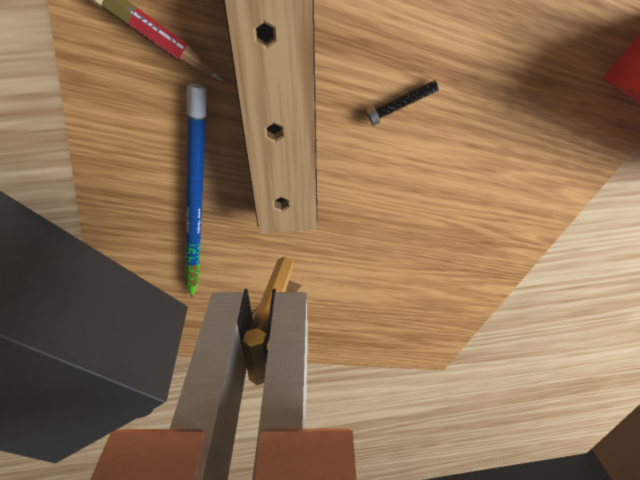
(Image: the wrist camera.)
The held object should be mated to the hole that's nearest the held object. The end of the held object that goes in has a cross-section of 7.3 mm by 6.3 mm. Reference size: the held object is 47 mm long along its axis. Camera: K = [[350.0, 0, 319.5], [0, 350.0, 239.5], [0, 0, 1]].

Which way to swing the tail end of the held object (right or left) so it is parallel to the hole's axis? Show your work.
Tip at [285, 262]
30 mm back along its center line: [266, 314]
If it were straight, that would be at [289, 320]
The difference has a component of 22.4 px left
At about 2.94 px/mm, that's 22.4 / 2.94 = 7.6 mm
Its tail end leans asin(7.6 / 30) = 15° that way, so its tip points right
Final answer: right
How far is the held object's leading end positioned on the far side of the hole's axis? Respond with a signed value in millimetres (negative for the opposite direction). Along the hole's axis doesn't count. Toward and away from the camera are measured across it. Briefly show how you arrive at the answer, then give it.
Tip at [285, 262], hole at [280, 204]
Gap along the axis ≈ 45.0 mm
Pushed straight in, it lands at [281, 203]
Its miss has a component of 0.7 px towards the camera
Scale that way ≈ 1.65 px/mm
Offset = 0.7 / 1.65 = 0.4 mm
Final answer: -0.4
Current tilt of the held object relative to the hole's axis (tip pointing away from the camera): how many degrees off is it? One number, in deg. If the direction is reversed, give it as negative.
6
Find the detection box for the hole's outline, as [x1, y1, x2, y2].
[274, 198, 287, 210]
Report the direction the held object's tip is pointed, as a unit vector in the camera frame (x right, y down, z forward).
[0.14, -0.54, 0.83]
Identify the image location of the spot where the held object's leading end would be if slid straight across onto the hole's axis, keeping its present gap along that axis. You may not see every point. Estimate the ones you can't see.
[284, 263]
